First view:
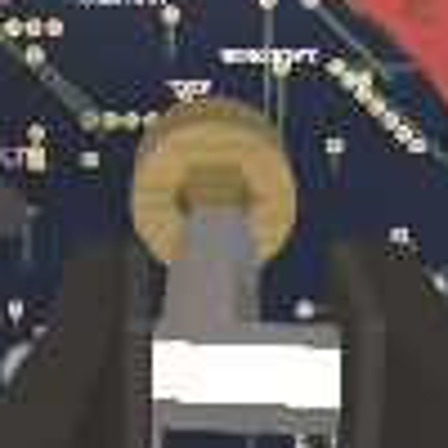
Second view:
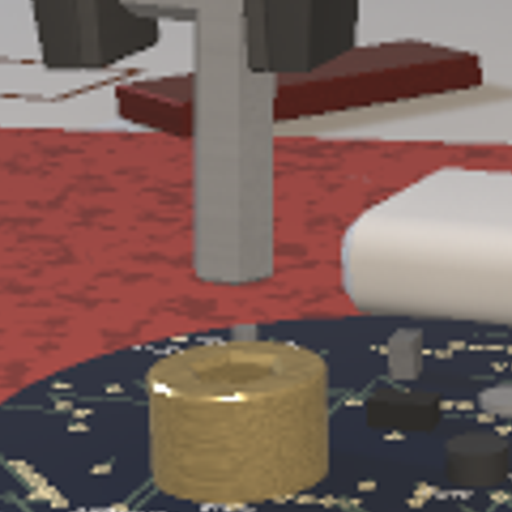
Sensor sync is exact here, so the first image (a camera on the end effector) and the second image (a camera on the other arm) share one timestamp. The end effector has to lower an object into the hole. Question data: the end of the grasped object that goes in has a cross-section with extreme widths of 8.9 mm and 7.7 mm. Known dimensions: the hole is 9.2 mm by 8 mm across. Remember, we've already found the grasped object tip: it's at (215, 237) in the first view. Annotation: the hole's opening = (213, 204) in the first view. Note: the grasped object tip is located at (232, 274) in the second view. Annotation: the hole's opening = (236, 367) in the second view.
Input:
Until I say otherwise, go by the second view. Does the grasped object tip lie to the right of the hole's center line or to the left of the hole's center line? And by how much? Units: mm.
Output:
0 mm

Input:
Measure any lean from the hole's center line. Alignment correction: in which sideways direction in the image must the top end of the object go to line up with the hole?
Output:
Left

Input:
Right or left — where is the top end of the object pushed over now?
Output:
It is pushed over to the right.

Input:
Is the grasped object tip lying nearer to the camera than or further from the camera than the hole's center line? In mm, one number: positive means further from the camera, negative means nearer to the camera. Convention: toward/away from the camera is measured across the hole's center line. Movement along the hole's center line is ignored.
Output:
0

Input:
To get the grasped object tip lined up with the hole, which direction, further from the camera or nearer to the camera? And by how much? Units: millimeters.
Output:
0 mm
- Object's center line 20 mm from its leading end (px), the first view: (210, 318)
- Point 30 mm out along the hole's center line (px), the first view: (221, 316)
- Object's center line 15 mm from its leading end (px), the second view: (233, 137)
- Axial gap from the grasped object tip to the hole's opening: 10 mm
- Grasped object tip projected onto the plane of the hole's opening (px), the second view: (237, 367)
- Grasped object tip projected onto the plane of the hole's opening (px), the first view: (213, 204)

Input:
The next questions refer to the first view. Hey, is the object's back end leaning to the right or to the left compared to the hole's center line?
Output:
Left
